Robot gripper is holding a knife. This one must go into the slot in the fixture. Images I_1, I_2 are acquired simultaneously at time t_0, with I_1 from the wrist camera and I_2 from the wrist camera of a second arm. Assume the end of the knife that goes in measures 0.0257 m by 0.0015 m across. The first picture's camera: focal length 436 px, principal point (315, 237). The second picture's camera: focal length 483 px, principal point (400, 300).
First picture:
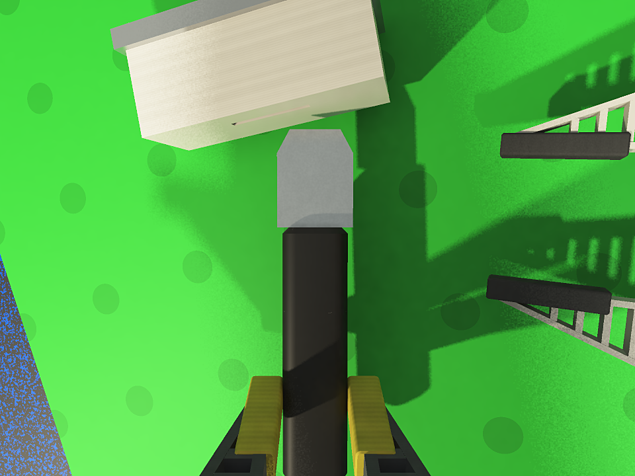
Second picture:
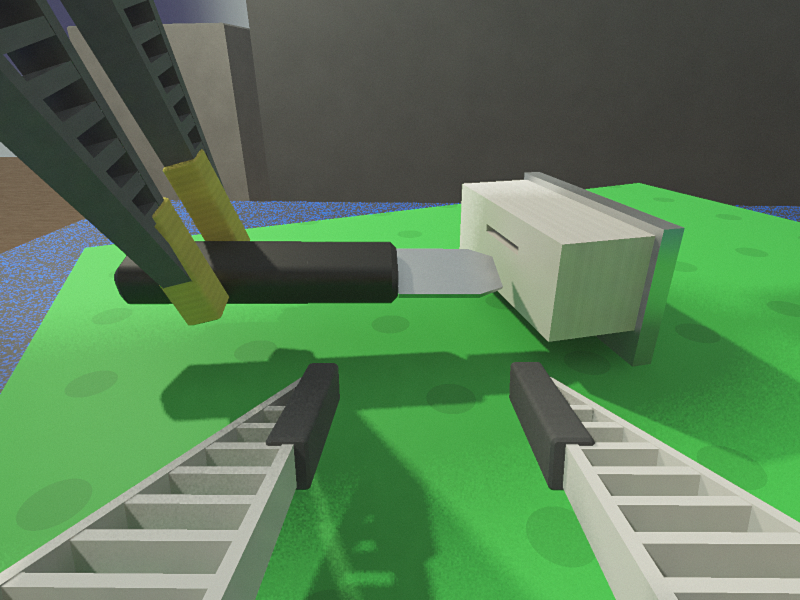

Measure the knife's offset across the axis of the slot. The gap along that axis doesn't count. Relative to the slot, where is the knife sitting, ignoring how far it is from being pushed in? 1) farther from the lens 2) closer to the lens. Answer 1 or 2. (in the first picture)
1
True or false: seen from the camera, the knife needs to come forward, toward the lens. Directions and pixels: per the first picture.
True
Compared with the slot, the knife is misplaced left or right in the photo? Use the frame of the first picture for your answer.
Right
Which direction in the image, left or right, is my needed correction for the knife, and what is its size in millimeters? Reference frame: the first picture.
Left, 13.8 mm
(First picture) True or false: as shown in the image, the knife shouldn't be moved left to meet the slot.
False
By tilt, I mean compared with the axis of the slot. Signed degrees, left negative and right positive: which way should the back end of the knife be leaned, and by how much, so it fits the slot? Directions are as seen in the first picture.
+10°
